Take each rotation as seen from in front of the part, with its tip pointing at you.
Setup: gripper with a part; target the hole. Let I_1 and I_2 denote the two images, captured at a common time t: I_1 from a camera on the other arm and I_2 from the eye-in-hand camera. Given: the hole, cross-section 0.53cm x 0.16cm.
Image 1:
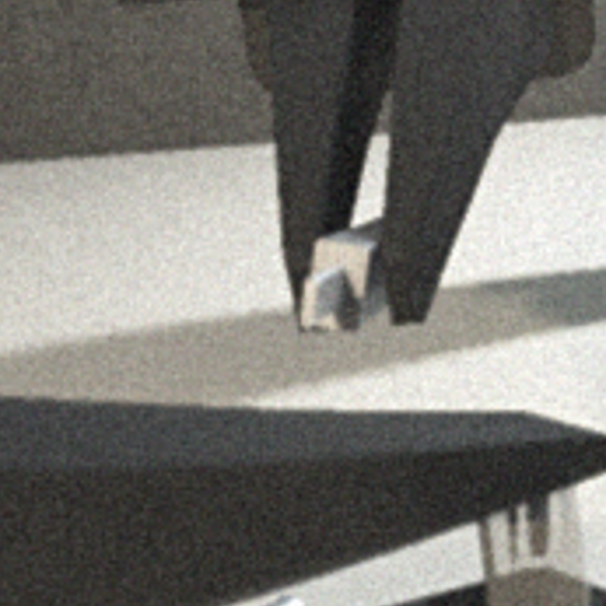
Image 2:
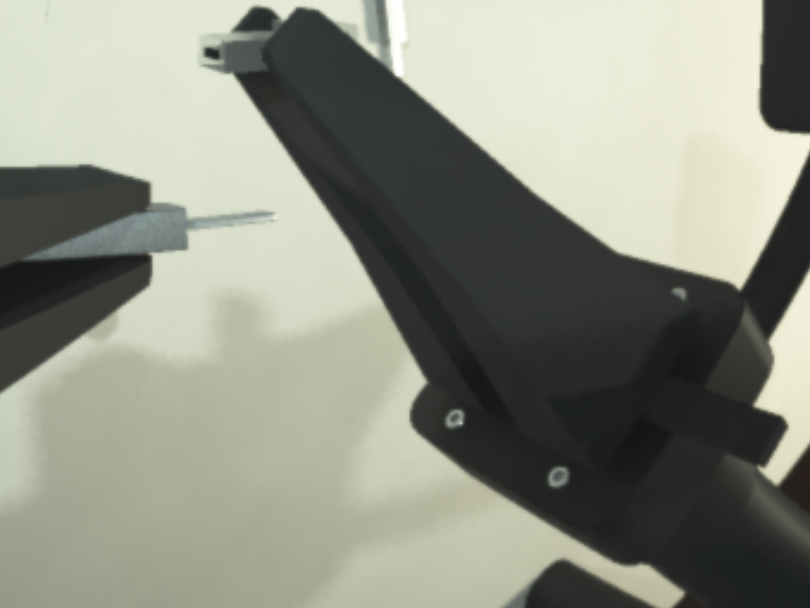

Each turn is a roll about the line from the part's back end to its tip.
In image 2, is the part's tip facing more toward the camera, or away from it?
Away
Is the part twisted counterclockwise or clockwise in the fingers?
Clockwise
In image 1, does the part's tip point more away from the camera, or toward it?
Toward
